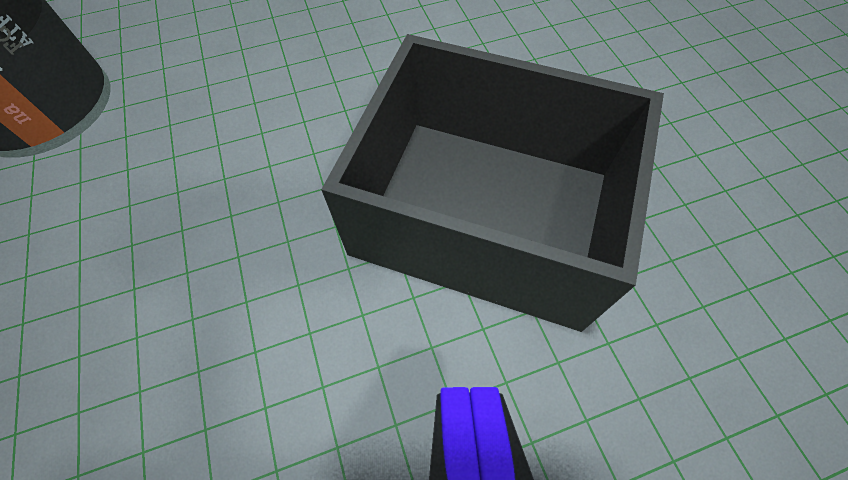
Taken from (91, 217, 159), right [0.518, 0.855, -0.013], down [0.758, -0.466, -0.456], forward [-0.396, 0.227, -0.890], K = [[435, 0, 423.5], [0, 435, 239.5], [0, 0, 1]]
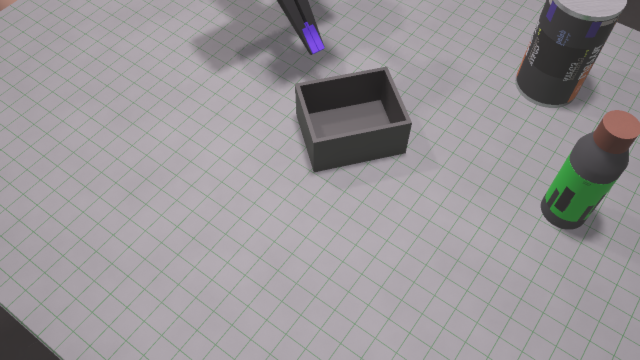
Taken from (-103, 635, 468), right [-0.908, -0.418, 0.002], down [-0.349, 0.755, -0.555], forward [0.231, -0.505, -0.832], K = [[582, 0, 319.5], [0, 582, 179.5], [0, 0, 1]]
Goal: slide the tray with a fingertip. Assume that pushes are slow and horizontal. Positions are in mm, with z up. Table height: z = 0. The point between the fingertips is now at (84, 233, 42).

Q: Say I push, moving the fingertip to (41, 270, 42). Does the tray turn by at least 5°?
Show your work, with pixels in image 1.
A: The push goes from (468, 398) to (490, 209).
In image 1, it goes mostly up.
The center of mass is at (491, 188). Projected to the push's height, it's at (500, 149).
The push's line passes through the center of mass.
Pushing up, through the center of mass, slides it with almost no turn.
Answer: No.
